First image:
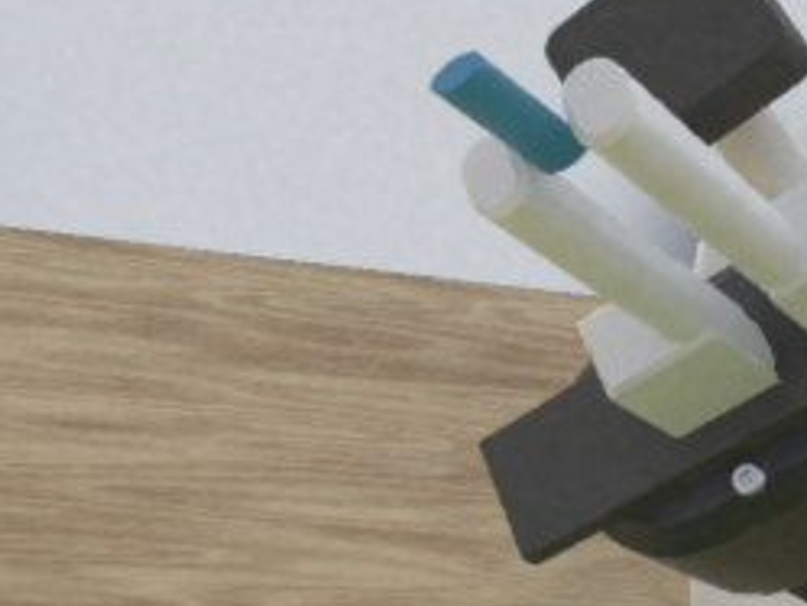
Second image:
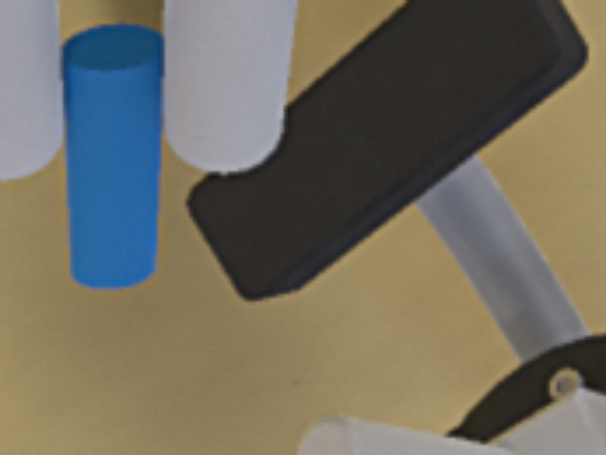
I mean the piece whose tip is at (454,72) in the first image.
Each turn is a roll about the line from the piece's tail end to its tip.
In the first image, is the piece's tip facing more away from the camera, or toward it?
toward
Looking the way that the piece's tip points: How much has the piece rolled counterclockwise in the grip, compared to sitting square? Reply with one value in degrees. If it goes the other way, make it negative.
+5
